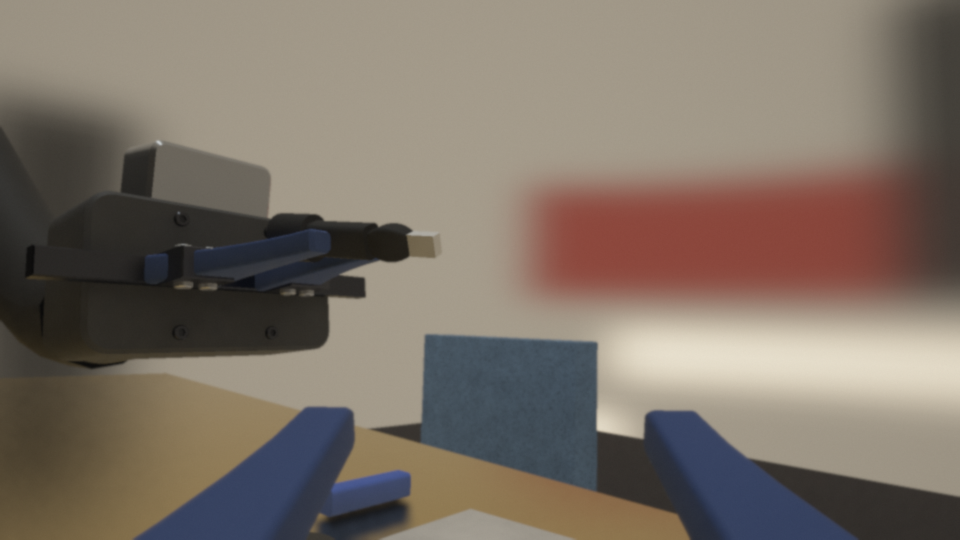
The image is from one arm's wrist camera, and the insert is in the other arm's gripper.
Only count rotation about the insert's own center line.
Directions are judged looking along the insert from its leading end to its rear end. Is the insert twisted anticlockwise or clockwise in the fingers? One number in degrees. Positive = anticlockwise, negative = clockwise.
24
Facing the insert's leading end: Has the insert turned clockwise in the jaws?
no
